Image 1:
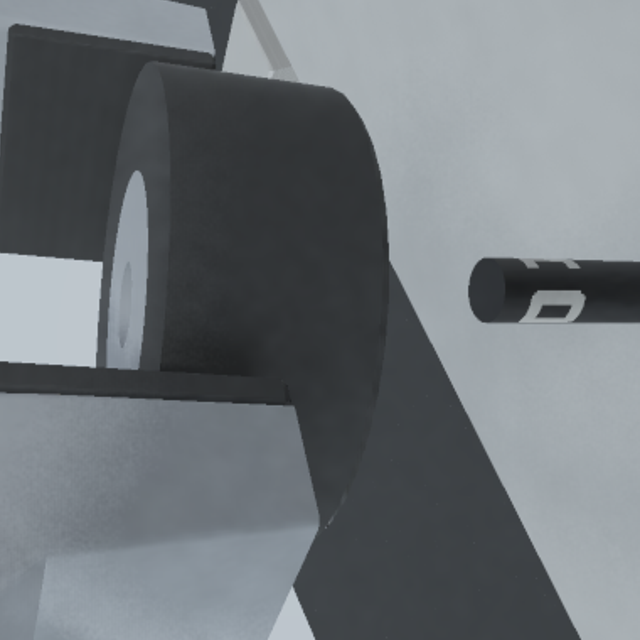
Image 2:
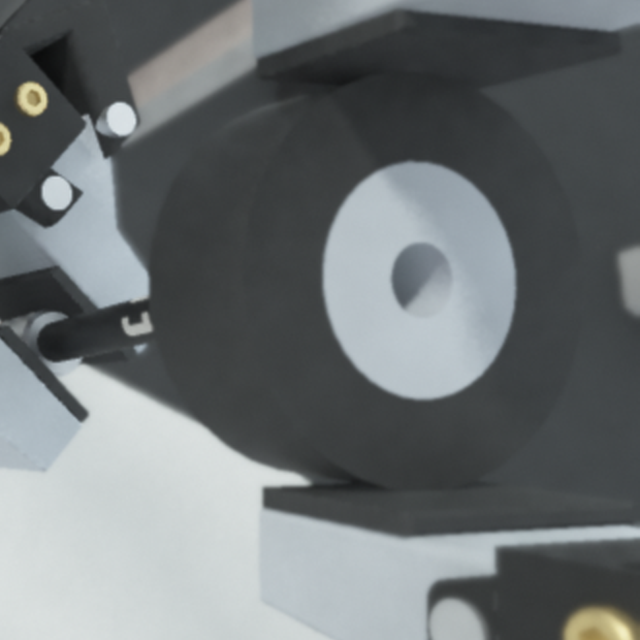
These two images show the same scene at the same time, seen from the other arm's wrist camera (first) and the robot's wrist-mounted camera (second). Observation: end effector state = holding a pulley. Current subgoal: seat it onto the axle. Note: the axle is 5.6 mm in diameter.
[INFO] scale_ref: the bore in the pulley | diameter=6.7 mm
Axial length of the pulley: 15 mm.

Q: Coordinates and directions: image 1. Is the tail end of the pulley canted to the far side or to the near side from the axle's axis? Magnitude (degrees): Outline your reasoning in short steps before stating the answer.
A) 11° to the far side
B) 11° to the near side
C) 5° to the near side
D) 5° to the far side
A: Leading end at (304, 319)
10 mm back along its center line: (184, 309)
If it were straight, that would be at (187, 318)
The difference has a component of 3.4 px to the far side
At about 3.6 px/mm, that's 3.4 / 3.6 = 0.9 mm
Its tail end leans asin(0.9 / 10) = 5° that way, so its leading end points to the near side
Answer: D

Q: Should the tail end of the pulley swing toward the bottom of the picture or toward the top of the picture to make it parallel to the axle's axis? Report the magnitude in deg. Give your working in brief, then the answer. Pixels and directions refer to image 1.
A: Leading end at (304, 319)
10 mm back along its center line: (184, 309)
If it were straight, that would be at (187, 318)
The difference has a component of 9.1 px toward the top of the picture
At about 12.71 px/mm, that's 9.1 / 12.71 = 0.7 mm
Its tail end leans asin(0.7 / 10) = 4° that way, so its leading end points toward the bottom of the picture
Answer: Down, 4°

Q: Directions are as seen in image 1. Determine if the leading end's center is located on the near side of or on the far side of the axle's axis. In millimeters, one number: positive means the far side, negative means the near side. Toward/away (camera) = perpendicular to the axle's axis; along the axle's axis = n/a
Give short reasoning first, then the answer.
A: Image 1: leading end at (304, 319), axle at (486, 290)
Image 2: leading end at (305, 287), axle at (183, 310)
Let g be the gap along the axis, d the offset away from image 1's camera, and s the offset downward in image 1
s ≈ 2.5 mm
In image 1 it looks 14.5 mm out along the axis: 0.84 g + 0.55 d - 0.01 s = 14.5
In image 2 it looks 0.7 mm across the axis (down is positive): 0.87 d - 0.5 s = 0.7
Solving: g = 15.8 mm, d = 2.2 mm
Answer: 2.2
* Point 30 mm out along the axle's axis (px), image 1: (143, 285)
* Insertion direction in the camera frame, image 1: [0.93, 0.00, 0.36]
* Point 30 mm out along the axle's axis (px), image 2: (381, 261)
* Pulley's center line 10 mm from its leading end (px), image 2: (381, 282)
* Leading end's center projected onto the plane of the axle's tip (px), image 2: (209, 310)
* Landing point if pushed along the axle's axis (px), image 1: (471, 319)
